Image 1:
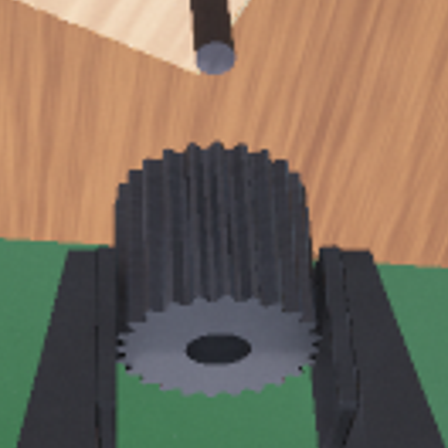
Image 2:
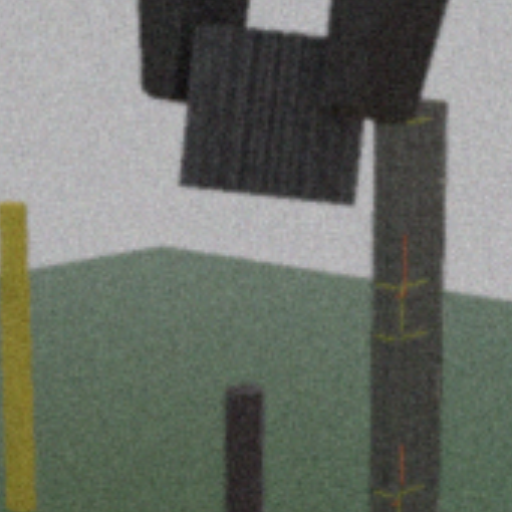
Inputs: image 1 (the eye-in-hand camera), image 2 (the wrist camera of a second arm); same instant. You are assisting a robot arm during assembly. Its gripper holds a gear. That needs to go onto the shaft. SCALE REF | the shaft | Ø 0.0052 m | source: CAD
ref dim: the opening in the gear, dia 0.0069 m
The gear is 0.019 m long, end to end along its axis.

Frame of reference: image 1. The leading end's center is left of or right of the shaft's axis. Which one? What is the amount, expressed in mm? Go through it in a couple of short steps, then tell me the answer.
Leading end at (210, 200), shaft at (215, 59)
Gap along the axis ≈ 24.5 mm
Pushed straight on, it lands at (198, 70)
Its miss has a component of 17.8 px left
Scale that way ≈ 7.75 px/mm
Offset = 17.8 / 7.75 = 2.3 mm
So: left, 2.3 mm
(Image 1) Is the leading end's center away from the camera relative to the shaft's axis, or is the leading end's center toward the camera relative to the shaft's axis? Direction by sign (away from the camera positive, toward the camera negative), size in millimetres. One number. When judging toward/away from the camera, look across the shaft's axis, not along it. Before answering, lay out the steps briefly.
Image 1: leading end at (210, 200), shaft at (215, 59)
Image 2: leading end at (266, 196), shaft at (244, 389)
Let g be the gap along the axis, d the offset away from image 1's camera, and s the offset to the right in image 1
s ≈ -2.3 mm
In image 1 it looks 16.1 mm out along the axis: 0.61 g + 0.8 d + 0.01 s = 16.1
In image 2 it looks 23.8 mm out along the axis: 0.97 g + 0.22 d + 0.12 s = 23.8
Solving: g = 24.5 mm, d = 1.5 mm
So: 1.5
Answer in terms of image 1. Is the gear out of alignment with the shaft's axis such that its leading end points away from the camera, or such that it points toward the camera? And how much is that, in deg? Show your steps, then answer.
Leading end at (210, 200)
10 mm back along its center line: (214, 274)
If it were straight, that would be at (215, 264)
The difference has a component of 11.1 px away from the camera
At about 6.2 px/mm, that's 11.1 / 6.2 = 1.8 mm
Its tail end leans asin(1.8 / 10) = 10° that way, so its leading end points toward the camera
So: toward, 10 degrees
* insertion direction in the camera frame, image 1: [-0.01, -0.69, 0.72]
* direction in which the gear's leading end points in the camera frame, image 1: [0.00, -0.81, 0.58]
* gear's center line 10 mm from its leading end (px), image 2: (275, 115)
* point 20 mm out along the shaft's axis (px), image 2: (244, 232)
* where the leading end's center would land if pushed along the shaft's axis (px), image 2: (266, 388)
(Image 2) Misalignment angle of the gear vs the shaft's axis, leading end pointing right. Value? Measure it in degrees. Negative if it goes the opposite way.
-6
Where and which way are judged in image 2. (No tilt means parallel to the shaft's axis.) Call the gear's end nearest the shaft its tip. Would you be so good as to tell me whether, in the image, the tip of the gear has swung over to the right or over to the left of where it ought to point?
It has swung 6° over to the left.
